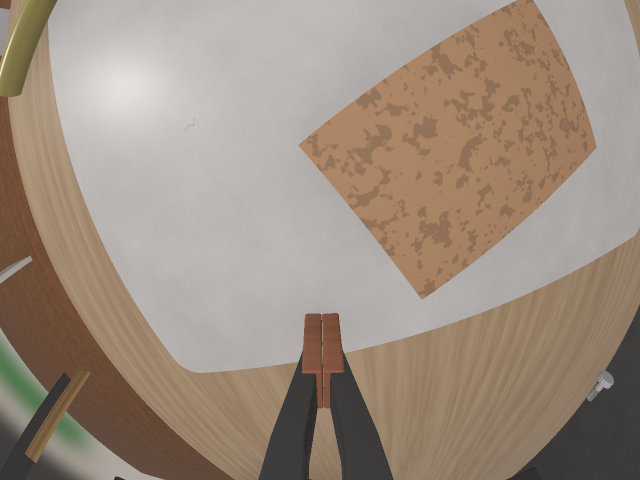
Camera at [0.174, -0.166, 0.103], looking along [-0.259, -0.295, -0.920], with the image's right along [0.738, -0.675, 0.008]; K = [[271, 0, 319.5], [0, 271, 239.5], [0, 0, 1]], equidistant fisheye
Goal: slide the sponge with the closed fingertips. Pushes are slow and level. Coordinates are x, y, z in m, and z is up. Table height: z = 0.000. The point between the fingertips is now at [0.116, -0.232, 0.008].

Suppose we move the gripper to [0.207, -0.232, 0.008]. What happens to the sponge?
It slides, and turns counterclockwise by about 30° (seen from above).

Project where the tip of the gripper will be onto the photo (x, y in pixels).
[484, 209]

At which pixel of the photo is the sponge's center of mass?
[473, 134]

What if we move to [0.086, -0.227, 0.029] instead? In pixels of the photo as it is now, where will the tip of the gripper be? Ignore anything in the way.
[266, 389]

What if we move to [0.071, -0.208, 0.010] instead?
[226, 350]

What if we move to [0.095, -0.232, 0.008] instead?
[291, 353]

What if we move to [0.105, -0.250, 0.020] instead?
[331, 380]
